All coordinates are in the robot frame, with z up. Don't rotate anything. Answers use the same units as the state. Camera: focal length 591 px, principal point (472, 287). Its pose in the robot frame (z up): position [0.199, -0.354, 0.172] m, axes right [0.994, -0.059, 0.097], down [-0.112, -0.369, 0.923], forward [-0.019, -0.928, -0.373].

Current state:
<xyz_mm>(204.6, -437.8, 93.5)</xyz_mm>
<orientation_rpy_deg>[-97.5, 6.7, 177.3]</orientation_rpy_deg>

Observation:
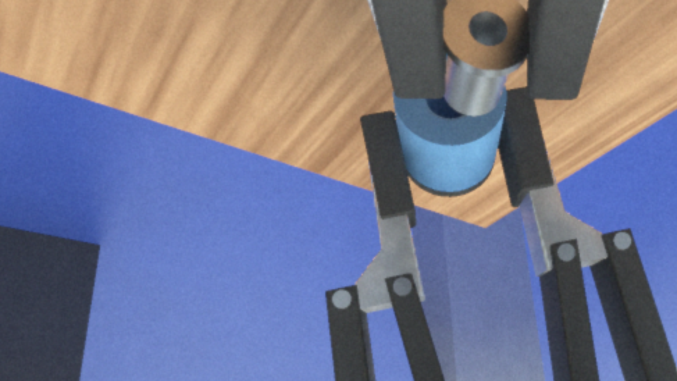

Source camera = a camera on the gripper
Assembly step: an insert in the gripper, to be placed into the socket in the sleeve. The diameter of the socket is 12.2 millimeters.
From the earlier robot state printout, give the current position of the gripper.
(204.6, -437.8, 93.5)
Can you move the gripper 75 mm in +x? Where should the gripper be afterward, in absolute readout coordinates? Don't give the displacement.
(279.6, -437.8, 93.5)
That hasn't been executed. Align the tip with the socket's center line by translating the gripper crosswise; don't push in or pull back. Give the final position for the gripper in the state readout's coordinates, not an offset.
(202.0, -435.5, 78.9)
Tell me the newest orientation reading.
[-97.5, 6.7, 177.3]
